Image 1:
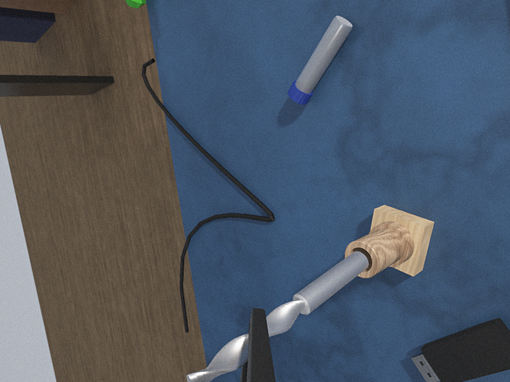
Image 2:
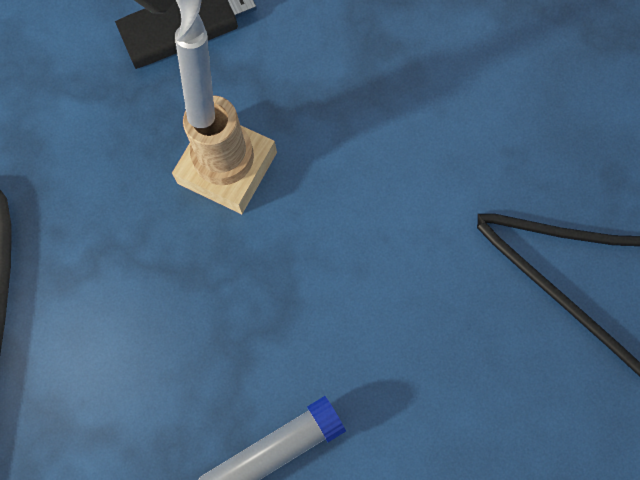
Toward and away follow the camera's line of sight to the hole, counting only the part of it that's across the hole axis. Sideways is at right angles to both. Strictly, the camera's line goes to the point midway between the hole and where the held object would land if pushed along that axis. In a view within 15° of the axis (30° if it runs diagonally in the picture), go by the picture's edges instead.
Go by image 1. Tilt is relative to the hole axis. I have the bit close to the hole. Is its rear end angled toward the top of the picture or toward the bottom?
Bottom

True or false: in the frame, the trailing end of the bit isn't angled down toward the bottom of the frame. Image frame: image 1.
False

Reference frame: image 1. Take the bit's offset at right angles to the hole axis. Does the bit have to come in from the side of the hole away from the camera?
No

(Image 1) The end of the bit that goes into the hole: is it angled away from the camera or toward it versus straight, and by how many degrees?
Toward the camera, 8°

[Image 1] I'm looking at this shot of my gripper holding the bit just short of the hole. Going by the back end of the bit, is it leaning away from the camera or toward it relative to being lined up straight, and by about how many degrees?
Away from the camera, 8°

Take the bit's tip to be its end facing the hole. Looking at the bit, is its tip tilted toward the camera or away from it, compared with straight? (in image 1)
toward
